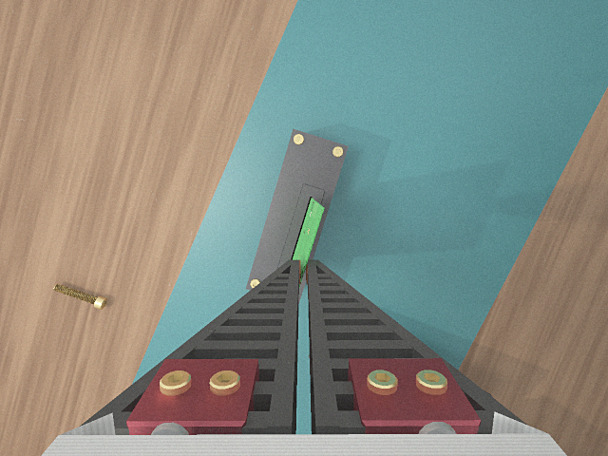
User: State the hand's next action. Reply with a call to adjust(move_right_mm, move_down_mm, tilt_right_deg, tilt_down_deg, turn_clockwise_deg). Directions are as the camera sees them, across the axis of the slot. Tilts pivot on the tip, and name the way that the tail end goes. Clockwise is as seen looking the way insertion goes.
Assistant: adjust(0.0, 0.0, 0, 0, 0)
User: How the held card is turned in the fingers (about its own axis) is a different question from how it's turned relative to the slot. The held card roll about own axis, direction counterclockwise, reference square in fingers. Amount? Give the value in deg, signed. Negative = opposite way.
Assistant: -17
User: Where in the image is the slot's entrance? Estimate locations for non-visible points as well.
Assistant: (299, 236)
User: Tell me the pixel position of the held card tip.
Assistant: (299, 238)
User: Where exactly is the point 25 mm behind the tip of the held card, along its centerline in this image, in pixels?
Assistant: (300, 245)
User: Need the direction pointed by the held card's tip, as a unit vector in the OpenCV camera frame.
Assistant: [-0.03, -0.12, 0.99]
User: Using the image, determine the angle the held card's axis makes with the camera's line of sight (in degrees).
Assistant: 9
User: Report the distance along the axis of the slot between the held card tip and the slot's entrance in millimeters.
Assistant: Can't tell exactly when looking along the axis: about 0 to 25 mm. A look from the side would settle it.
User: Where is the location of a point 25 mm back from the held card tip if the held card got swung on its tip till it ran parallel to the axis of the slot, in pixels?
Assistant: (300, 245)
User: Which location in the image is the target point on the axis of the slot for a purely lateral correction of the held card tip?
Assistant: (299, 238)
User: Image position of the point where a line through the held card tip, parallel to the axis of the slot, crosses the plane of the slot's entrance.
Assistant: (299, 236)
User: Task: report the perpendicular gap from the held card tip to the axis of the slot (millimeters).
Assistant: 0.1
